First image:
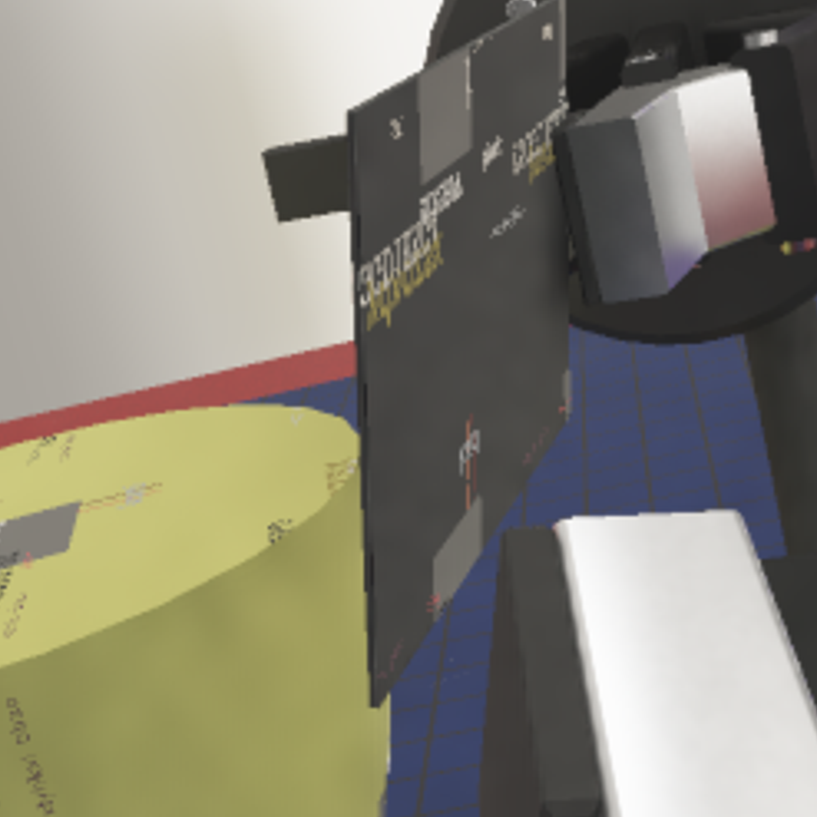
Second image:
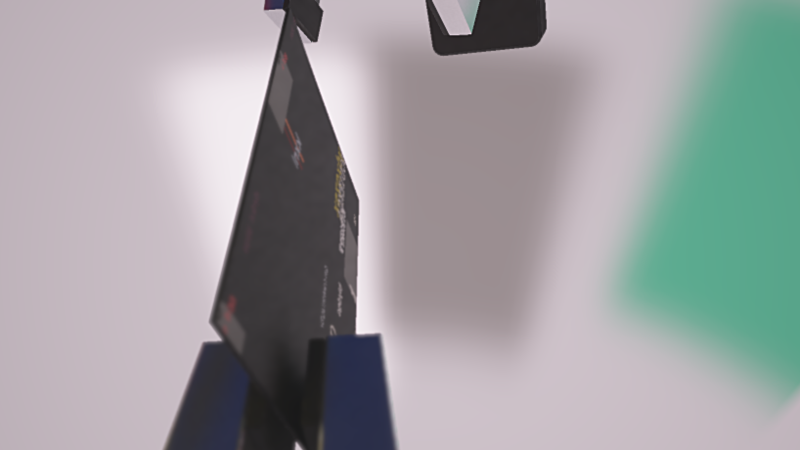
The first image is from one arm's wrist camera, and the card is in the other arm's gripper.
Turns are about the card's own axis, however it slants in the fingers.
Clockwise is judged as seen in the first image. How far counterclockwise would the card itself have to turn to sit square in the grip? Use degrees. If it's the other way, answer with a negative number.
11.2

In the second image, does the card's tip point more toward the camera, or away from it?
Away

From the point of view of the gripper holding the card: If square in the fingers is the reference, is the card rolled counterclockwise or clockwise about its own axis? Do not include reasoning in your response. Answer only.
Counterclockwise
